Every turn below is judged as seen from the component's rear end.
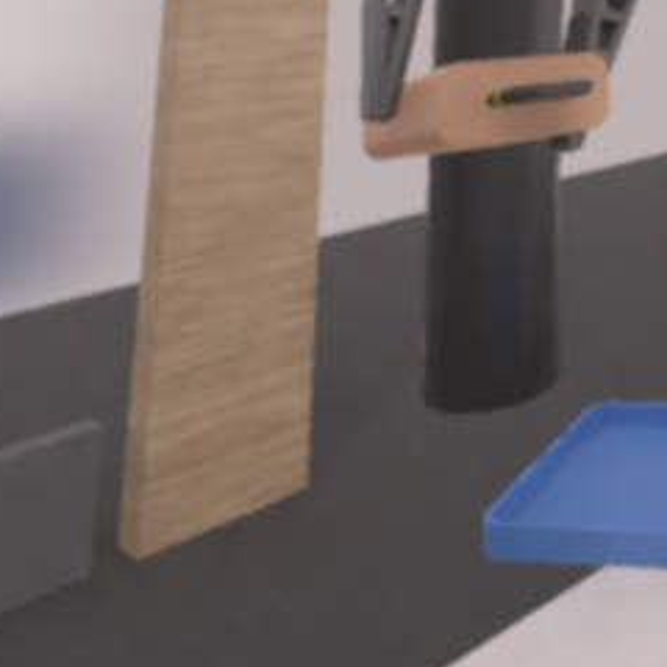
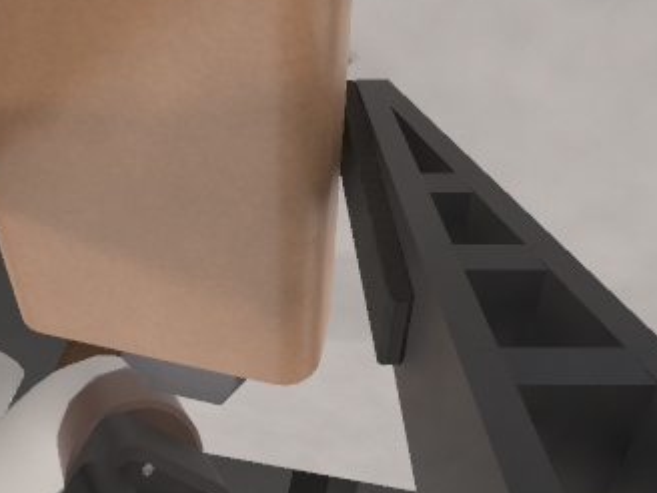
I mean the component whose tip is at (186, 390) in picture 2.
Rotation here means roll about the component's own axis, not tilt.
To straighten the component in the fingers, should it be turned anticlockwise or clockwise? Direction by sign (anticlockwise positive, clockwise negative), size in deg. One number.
15

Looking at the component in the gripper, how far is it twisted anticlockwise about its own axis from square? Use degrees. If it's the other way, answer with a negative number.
-15
